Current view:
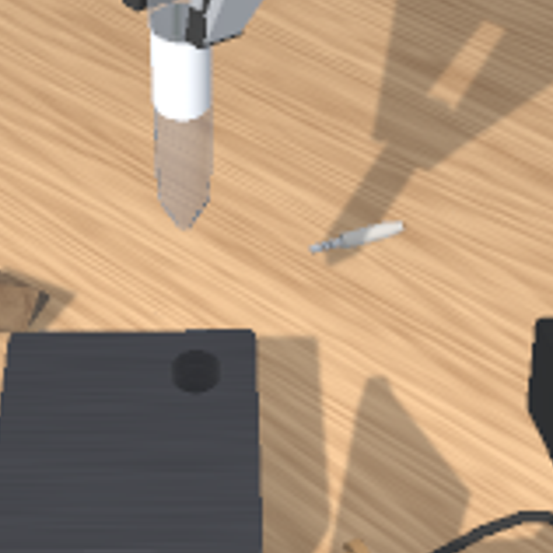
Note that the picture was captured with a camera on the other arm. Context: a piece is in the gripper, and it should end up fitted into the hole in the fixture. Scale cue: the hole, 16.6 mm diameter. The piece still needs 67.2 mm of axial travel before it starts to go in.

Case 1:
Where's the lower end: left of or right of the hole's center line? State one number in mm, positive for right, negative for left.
-1.2
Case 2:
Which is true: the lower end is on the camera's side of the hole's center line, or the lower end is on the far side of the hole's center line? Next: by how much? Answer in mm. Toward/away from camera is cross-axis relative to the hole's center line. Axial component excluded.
1.3 mm to the camera's side
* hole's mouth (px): (196, 371)
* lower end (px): (184, 225)
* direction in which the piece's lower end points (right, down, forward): [0.00, 0.59, 0.81]
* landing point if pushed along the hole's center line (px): (192, 374)
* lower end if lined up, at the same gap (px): (188, 222)
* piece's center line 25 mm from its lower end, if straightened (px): (180, 155)
